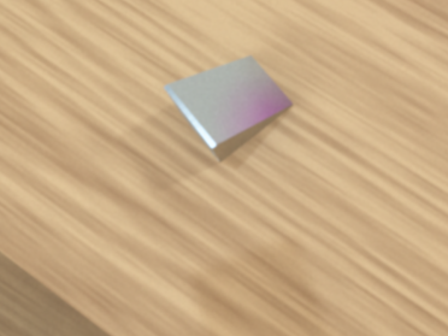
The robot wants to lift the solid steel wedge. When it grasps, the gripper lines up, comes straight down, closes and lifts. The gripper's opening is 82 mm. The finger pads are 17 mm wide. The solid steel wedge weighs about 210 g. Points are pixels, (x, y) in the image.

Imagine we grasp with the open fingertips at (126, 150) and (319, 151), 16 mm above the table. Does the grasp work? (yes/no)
no
